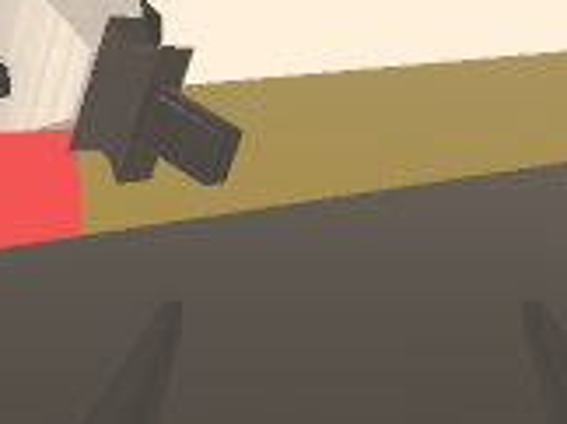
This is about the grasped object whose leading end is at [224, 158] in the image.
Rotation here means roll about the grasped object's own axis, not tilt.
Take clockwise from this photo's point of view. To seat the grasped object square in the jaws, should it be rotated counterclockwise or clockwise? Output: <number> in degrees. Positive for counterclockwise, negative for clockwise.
16

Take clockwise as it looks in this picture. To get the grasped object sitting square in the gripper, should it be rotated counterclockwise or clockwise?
counterclockwise

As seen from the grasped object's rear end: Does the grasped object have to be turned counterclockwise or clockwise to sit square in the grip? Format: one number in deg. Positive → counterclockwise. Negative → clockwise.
-16

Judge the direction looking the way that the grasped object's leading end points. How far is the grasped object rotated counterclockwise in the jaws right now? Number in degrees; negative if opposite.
16
